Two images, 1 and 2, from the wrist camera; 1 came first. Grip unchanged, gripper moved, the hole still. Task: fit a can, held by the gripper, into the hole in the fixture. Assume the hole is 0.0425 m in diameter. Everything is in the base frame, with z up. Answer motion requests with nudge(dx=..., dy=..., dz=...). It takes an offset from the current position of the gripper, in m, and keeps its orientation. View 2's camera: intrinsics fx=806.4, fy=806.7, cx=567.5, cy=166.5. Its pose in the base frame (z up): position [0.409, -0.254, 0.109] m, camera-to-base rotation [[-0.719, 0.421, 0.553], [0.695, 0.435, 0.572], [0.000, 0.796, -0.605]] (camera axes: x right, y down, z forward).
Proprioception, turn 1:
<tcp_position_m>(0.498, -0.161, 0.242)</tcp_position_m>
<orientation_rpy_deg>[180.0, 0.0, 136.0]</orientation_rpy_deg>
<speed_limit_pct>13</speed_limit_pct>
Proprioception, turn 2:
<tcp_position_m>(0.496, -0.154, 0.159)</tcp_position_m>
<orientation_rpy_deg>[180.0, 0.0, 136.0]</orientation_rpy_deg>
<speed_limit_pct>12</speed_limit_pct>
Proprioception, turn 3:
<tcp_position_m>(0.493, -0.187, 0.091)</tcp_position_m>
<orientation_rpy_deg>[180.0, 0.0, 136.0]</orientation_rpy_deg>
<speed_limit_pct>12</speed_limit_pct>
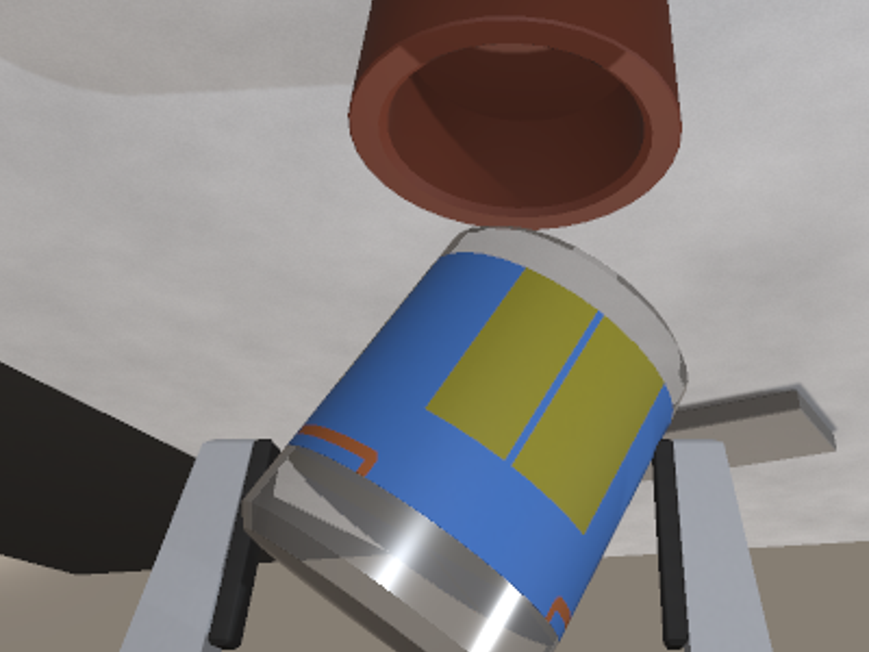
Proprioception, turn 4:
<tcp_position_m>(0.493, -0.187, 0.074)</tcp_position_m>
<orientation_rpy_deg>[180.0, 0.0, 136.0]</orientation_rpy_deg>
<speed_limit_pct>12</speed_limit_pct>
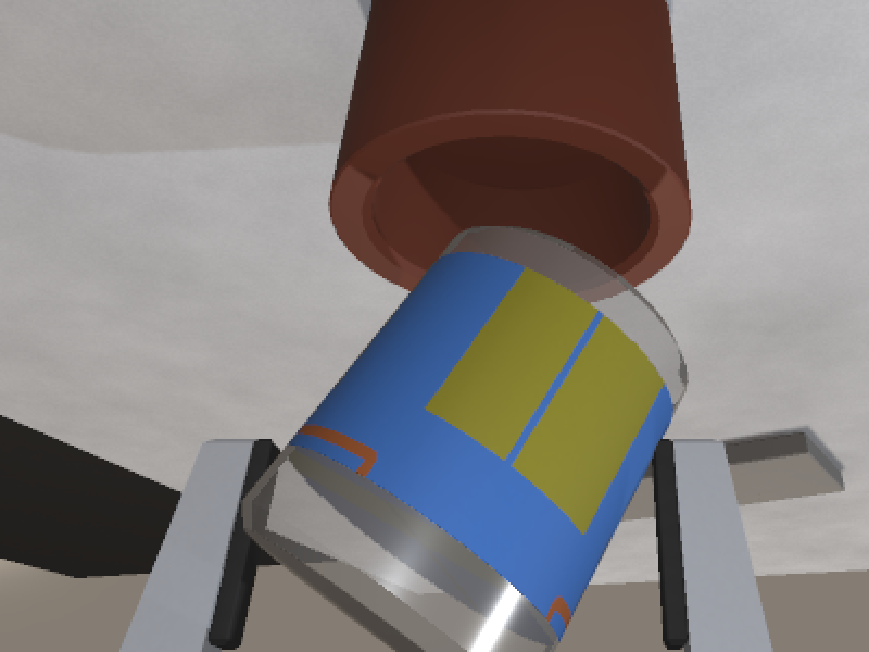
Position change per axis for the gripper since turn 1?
(-0.005, -0.026, -0.168)

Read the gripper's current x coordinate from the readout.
0.493

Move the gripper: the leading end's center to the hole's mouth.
nudge(dx=0.005, dy=-0.007, dz=-0.013)

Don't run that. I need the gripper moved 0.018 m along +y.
nudge(dx=0.000, dy=0.018, dz=0.000)
